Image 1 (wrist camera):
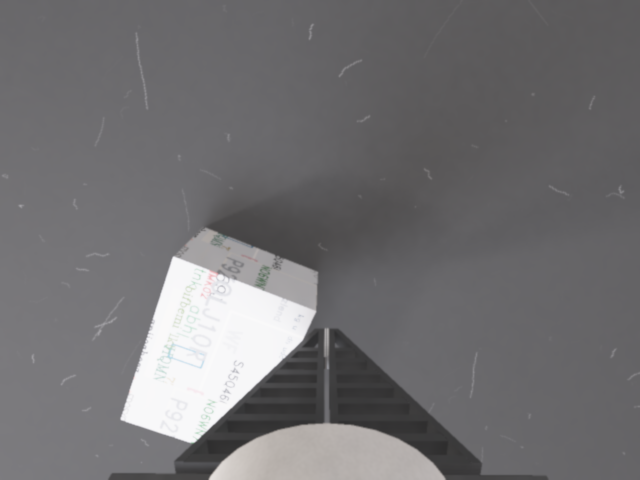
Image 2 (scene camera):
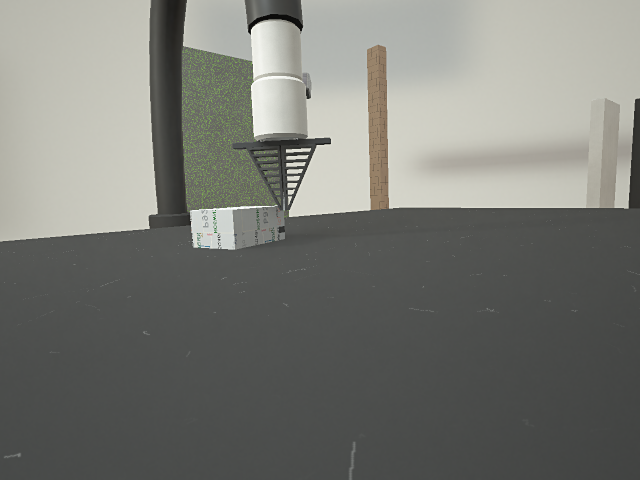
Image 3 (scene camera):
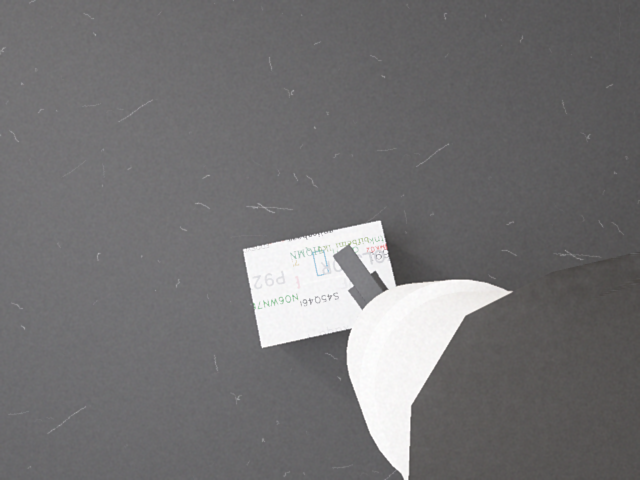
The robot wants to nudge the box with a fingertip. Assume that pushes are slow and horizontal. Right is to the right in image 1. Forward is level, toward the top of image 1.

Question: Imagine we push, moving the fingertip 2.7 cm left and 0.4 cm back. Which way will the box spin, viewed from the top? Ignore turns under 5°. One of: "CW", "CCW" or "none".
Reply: CCW
